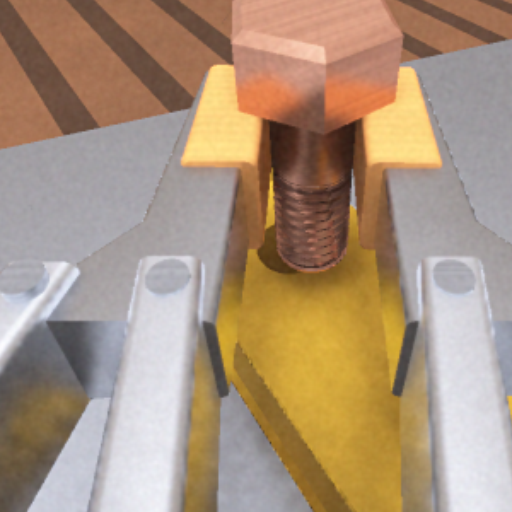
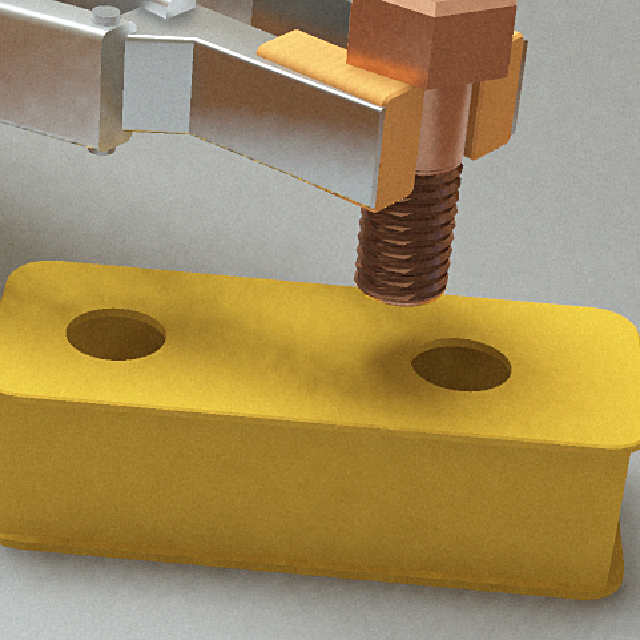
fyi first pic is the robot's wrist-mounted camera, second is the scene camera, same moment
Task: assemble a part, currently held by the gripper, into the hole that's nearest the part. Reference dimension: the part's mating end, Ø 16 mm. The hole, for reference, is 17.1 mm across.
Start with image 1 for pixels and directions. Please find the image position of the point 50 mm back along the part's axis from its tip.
(313, 39)

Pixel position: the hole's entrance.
(290, 245)

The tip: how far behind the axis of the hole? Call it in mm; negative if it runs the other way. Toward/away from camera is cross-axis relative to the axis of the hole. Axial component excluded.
-10.8

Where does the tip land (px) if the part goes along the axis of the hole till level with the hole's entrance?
(311, 281)

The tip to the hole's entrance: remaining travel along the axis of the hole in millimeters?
13.1 mm

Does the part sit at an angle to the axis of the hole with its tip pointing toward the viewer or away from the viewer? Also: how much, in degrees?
0°

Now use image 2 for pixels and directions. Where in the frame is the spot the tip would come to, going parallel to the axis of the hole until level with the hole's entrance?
(392, 351)

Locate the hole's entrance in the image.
(461, 364)

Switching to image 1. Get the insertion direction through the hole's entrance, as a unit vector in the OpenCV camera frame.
[-0.02, 0.78, 0.62]

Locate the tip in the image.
(311, 244)

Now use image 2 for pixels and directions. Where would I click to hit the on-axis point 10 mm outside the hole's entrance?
(468, 313)

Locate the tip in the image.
(400, 284)
